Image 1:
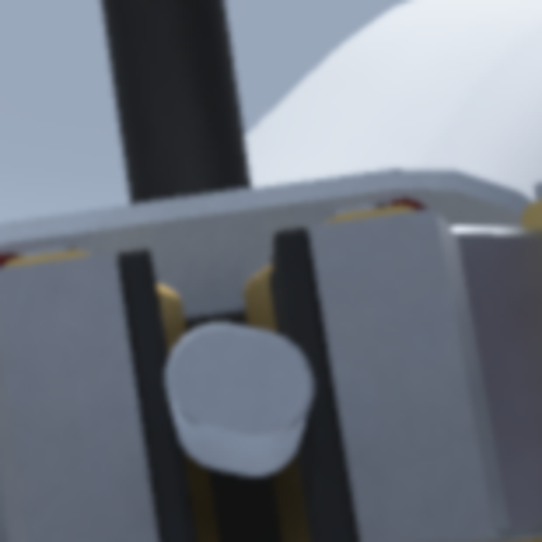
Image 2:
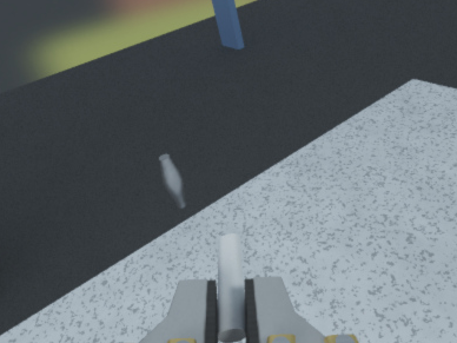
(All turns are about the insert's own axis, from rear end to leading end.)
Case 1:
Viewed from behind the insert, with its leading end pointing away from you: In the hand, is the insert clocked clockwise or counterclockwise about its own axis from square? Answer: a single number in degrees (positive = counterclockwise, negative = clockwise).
+19
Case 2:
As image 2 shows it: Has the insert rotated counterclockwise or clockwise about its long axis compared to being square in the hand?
Counterclockwise
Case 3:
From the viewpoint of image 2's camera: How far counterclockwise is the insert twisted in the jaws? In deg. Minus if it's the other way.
+19
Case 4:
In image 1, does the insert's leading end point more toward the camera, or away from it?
Toward
